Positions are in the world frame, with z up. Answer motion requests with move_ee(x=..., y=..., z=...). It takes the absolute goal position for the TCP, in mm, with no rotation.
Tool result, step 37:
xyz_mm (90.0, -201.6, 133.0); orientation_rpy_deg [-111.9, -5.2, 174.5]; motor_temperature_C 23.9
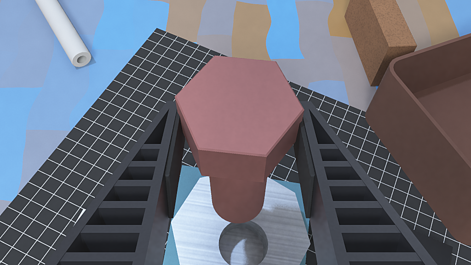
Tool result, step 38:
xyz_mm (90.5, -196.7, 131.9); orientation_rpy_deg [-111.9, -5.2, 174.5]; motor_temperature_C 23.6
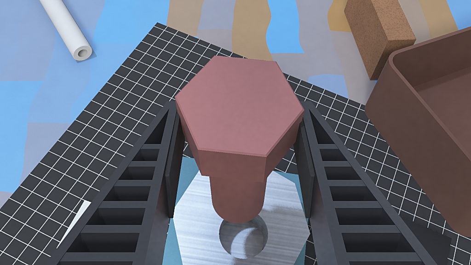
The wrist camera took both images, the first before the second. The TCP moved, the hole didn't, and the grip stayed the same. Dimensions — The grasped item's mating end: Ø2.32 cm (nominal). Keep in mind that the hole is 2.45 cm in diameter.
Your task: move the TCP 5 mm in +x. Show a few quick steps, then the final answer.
Now at (90.5, -196.7, 131.9)
Move by (5.0, 0.0, 0.0)
x: 90.5 + 5.0 = 95.5
y: -196.7 + 0.0 = -196.7
z: 131.9 + 0.0 = 131.9
Answer: move_ee(x=95.5, y=-196.7, z=131.9)

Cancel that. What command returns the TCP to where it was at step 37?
move_ee(x=90.0, y=-201.6, z=133.0)
